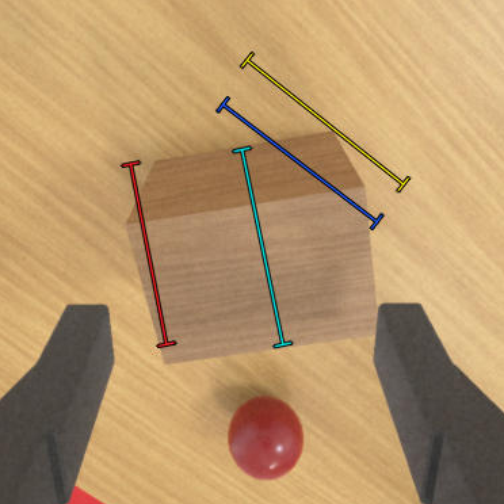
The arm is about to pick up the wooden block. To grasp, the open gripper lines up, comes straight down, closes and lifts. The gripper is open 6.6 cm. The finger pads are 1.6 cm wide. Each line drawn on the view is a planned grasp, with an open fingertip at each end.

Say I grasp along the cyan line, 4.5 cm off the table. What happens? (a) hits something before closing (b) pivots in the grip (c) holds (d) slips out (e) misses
c
